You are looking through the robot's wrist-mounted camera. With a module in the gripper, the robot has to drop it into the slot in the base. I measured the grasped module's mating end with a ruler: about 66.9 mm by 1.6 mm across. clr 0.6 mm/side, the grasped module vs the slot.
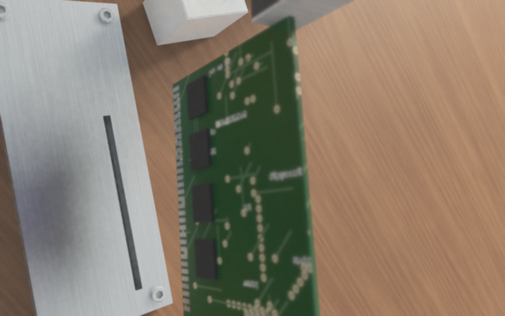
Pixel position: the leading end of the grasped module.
[180, 197]

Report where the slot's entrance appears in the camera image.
[122, 202]

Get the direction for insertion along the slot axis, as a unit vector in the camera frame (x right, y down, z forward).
[-0.57, 0.12, 0.81]

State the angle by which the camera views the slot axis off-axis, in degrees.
18°

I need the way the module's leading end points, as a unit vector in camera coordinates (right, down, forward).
[-0.61, 0.14, 0.78]

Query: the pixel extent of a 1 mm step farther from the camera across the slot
2.6

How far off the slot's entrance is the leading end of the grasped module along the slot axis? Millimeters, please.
51 mm

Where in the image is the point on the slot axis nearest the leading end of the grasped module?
[180, 196]

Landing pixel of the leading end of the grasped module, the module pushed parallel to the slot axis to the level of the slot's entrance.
[122, 203]

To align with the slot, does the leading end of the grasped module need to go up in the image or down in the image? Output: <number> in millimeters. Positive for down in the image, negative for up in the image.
0

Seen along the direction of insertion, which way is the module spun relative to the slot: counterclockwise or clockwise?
It's spun clockwise.

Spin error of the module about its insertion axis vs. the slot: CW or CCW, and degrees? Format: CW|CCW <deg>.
CW 9

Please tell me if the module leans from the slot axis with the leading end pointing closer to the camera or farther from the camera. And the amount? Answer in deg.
Closer, 3°

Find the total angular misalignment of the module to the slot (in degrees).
3°
